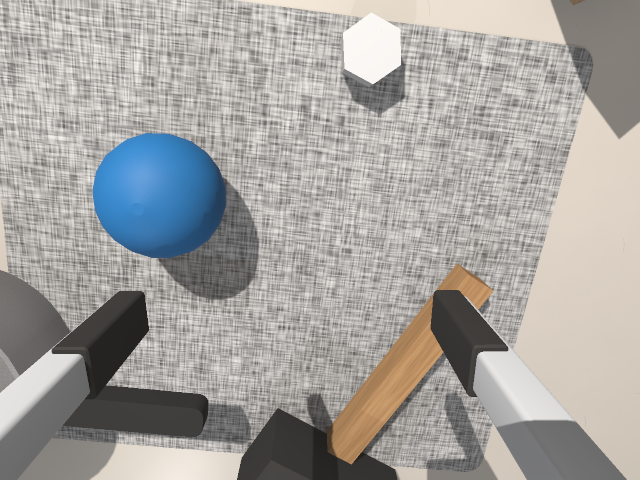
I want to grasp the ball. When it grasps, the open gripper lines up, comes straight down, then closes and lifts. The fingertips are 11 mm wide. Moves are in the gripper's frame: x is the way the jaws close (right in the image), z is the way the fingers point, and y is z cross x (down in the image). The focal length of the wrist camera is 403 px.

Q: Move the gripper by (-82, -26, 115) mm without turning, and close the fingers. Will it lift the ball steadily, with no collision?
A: Yes
